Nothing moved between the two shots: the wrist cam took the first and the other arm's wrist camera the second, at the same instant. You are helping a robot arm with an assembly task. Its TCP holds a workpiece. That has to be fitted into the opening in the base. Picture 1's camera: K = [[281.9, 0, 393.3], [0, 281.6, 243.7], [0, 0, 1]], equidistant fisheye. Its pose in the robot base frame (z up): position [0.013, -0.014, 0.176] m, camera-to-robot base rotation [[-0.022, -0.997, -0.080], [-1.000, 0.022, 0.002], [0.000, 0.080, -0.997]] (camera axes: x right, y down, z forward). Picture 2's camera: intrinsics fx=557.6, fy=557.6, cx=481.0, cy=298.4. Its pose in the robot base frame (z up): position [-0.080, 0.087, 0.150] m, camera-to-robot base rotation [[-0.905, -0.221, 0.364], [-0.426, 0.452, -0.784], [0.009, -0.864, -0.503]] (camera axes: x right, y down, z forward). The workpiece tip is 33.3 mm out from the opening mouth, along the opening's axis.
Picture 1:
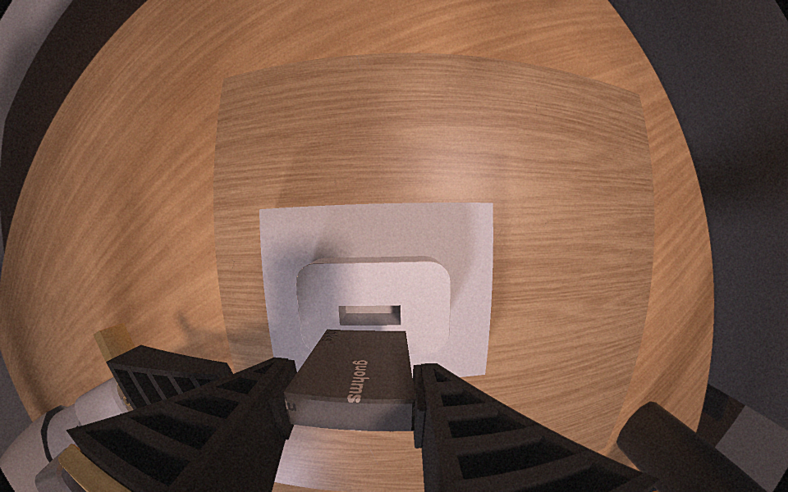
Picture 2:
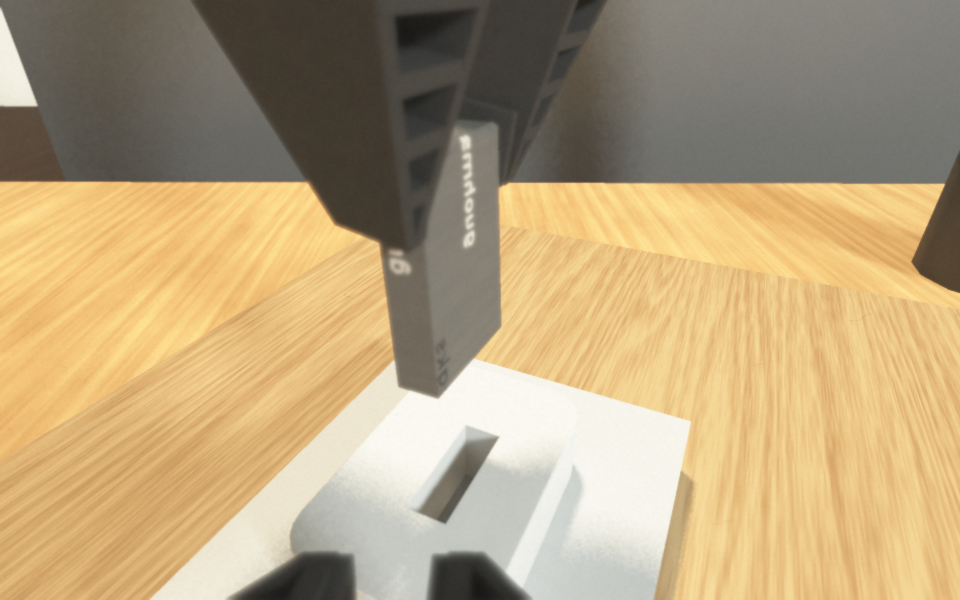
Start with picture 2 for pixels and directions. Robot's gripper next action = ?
Swing the workpiece's tail end 2° right, pivoting on its leading end. Shift the workpiece 2 mm closer to the camera. Then slide it straight in.
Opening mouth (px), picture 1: (369, 315)
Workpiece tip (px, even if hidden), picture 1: (366, 341)
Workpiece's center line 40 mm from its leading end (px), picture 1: (352, 397)
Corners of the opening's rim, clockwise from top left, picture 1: (338, 305), (400, 305), (400, 325), (339, 325)
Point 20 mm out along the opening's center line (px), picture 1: (365, 330)
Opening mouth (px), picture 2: (456, 469)
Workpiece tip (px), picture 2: (454, 357)
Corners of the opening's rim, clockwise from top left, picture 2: (465, 424), (500, 436), (445, 524), (405, 507)
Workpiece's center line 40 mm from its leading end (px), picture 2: (442, 182)
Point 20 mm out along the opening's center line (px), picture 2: (455, 408)
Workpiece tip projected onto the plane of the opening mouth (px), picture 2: (456, 464)
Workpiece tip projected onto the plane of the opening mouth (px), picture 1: (372, 313)
